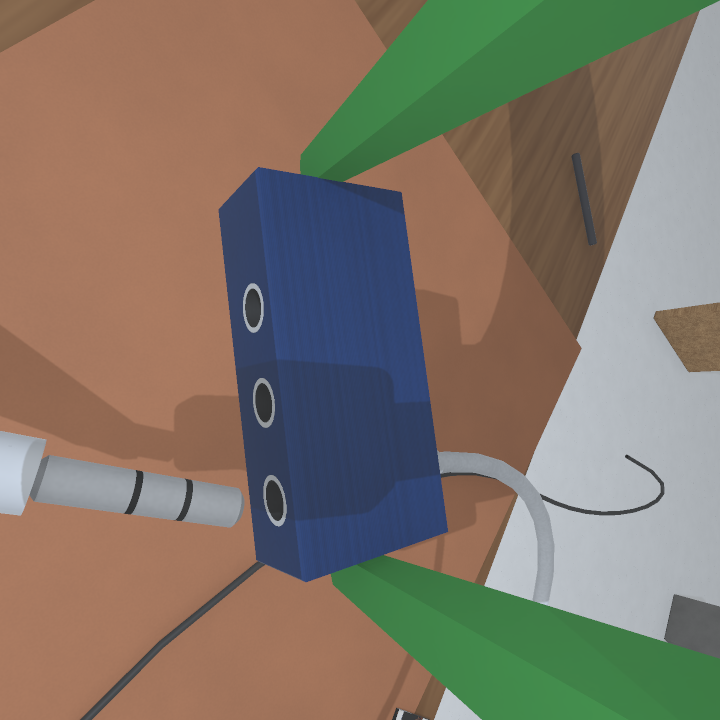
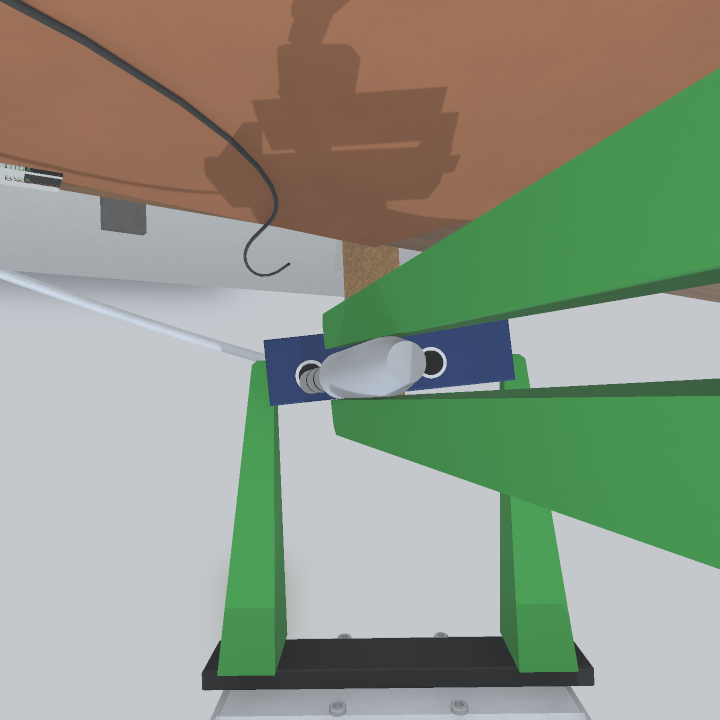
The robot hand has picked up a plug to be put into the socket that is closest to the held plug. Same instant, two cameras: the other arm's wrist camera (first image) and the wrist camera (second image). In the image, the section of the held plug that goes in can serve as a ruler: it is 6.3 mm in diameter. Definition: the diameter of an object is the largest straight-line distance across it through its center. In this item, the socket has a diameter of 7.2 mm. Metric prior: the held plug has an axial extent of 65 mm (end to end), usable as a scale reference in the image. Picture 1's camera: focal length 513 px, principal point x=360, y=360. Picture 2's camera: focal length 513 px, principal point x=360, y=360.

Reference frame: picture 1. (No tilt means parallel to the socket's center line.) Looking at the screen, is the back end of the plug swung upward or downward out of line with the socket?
upward

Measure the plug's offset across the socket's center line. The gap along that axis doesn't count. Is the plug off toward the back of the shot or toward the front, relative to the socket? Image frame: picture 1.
Toward the front

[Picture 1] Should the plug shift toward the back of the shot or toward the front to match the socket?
Toward the back

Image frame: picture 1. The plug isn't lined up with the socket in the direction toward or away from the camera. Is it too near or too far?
Too near
